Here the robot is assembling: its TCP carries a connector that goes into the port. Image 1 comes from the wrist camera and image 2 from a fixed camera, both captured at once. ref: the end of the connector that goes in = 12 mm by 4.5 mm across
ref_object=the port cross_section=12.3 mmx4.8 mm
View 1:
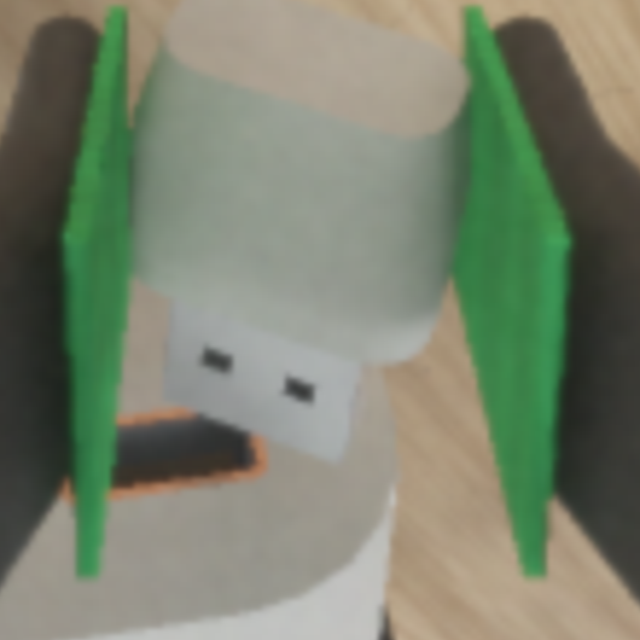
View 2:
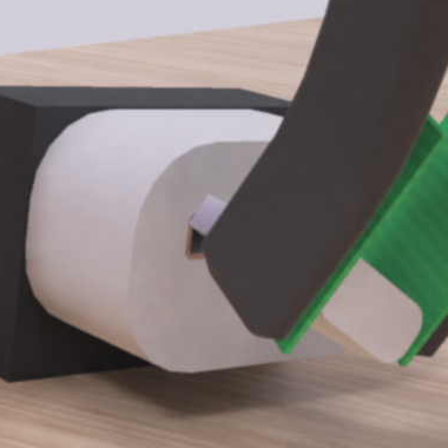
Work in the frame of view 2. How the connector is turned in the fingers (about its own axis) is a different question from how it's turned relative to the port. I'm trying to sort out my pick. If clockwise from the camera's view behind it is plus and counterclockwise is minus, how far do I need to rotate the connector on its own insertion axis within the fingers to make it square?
-21°
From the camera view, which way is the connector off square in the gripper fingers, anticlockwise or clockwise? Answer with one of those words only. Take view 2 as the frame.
clockwise
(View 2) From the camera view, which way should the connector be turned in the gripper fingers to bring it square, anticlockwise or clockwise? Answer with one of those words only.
anticlockwise
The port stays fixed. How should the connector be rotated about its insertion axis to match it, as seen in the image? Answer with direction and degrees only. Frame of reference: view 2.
counterclockwise 31 degrees
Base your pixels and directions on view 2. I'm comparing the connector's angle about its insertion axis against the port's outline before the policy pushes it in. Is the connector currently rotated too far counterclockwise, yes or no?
No.
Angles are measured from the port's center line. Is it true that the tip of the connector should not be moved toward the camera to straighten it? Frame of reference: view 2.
No
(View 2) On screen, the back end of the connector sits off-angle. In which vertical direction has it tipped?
Down
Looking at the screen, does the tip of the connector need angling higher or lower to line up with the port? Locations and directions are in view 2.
Lower
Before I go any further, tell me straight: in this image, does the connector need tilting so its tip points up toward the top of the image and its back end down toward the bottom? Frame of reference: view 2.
No
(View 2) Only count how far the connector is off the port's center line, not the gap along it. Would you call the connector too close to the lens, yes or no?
Yes
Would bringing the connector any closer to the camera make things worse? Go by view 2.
Yes
